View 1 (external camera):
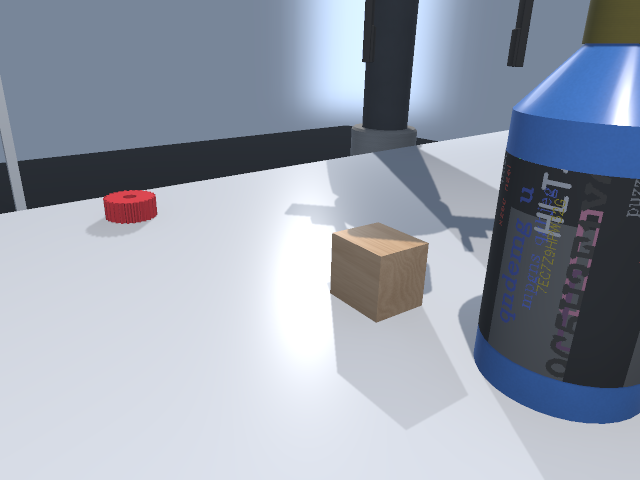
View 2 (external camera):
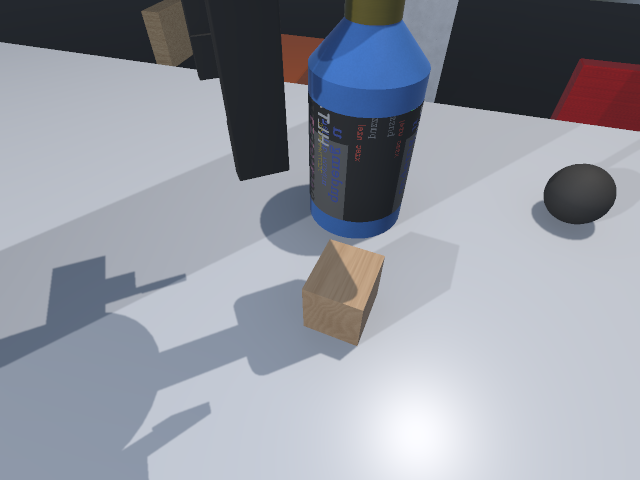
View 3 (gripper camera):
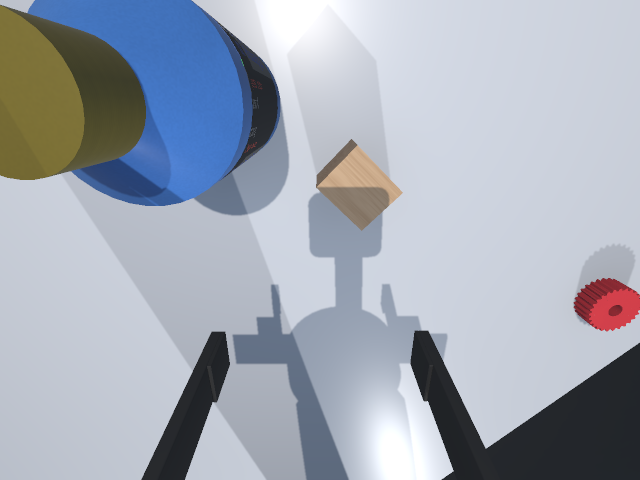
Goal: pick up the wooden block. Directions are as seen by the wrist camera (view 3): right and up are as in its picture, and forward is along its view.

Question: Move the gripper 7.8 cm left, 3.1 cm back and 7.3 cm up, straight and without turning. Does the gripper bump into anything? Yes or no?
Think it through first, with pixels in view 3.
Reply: Path of the gripper's tip: [320, 347] to [15, 102]
Height above the table: 11.2 cm to 11.2 cm
After 9.5 cm, a finger hits the bottle at [190, 120].
Answer: Yes
